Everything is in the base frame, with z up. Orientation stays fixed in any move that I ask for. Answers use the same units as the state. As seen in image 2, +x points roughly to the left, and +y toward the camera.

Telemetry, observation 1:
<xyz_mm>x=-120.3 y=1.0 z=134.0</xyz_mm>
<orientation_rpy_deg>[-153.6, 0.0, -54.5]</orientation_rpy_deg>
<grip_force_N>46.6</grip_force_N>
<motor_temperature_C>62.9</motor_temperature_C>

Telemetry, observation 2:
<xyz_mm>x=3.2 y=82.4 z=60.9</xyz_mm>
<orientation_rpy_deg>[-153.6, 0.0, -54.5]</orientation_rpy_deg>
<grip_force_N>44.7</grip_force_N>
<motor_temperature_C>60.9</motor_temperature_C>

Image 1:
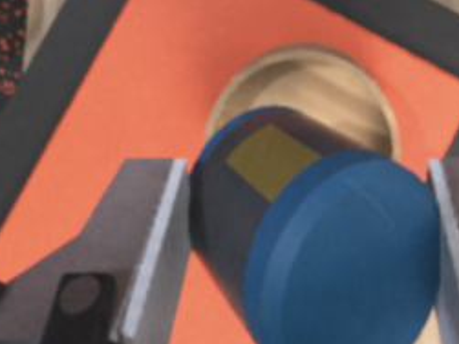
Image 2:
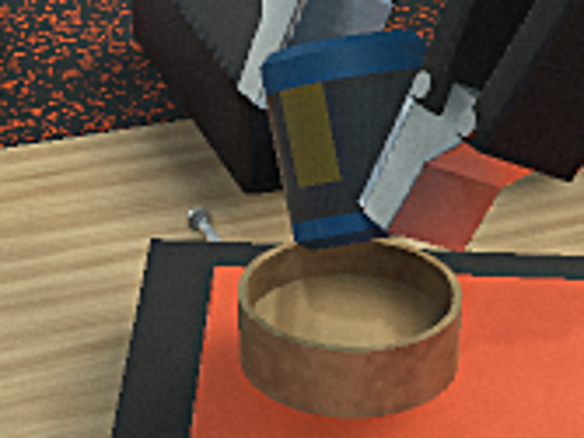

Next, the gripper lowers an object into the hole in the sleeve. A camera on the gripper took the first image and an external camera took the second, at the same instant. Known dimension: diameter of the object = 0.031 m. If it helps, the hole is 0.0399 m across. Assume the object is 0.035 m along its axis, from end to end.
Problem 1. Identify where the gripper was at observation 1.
x=-120.3 y=1.0 z=134.0
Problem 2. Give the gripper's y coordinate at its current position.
82.4 mm
